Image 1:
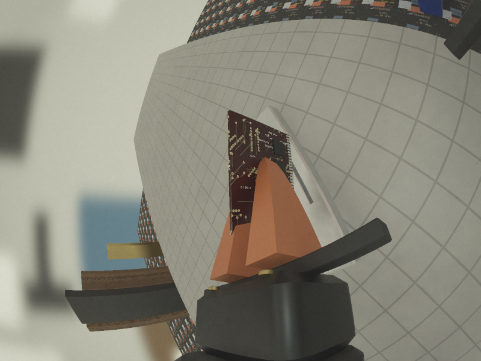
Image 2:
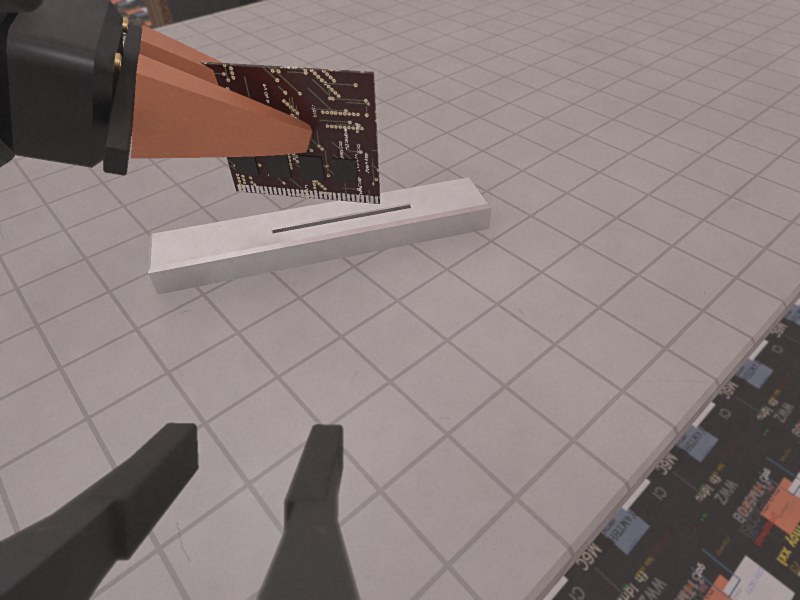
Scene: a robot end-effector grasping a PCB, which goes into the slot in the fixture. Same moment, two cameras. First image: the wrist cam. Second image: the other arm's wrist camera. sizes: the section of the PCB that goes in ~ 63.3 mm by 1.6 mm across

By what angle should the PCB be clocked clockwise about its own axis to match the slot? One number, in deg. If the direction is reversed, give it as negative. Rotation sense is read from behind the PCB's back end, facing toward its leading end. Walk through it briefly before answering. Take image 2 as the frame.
Across its leading end, its midline runs from (239, 190) to (377, 203)
Matched to the slot, that would run from (234, 210) to (376, 184)
So it's rolled about 26° clockwise
So: -26
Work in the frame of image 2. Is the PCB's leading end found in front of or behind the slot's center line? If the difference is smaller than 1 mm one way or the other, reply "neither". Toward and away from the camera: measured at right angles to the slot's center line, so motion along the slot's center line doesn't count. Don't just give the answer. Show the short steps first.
Image 2: leading end at (307, 196), slot at (343, 217)
Image 1: leading end at (292, 178), slot at (293, 167)
Let g be the gap along the axis, d the offset away from image 2's camera, and s the offset to the right in image 2
s ≈ -14.4 mm
In image 2 it looks 10.2 mm out along the axis: 0.81 g + 0.59 d + 0.02 s = 10.2
In image 1 it looks 7.6 mm across the axis (down is positive): 0.65 d - 0.76 s = 7.6
Solving: g = 16.7 mm, d = -5.1 mm
So: In front
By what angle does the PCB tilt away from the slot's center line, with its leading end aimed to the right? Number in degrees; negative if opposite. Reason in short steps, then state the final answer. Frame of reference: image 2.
Leading end at (307, 196)
50 mm back along its center line: (287, 82)
If it were straight, that would be at (288, 80)
The difference has a component of 0.9 px to the left
At about 2.82 px/mm, that's 0.9 / 2.82 = 0.3 mm
Its back end leans asin(0.3 / 50) = 0° that way
So: 0
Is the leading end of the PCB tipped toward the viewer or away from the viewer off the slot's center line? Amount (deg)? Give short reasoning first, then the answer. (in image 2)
Leading end at (307, 196)
50 mm back along its center line: (287, 82)
If it were straight, that would be at (288, 80)
The difference has a component of 1.9 px toward the viewer
At about 1.14 px/mm, that's 1.9 / 1.14 = 1.7 mm
Its back end leans asin(1.7 / 50) = 2° that way, so its leading end points away from the viewer
So: Away, 2°
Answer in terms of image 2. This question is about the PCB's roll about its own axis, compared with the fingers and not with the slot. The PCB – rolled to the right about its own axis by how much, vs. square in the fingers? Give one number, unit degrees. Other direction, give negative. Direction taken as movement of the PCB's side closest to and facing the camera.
-26
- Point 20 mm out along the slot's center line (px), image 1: (277, 164)
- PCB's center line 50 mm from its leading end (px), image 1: (237, 169)
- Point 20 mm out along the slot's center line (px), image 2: (339, 180)
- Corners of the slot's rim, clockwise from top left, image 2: (272, 229), (409, 203), (411, 207), (273, 232)
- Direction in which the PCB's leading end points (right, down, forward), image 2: [0.01, 0.68, 0.73]
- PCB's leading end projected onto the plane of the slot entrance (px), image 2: (312, 228)
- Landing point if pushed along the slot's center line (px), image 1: (304, 180)
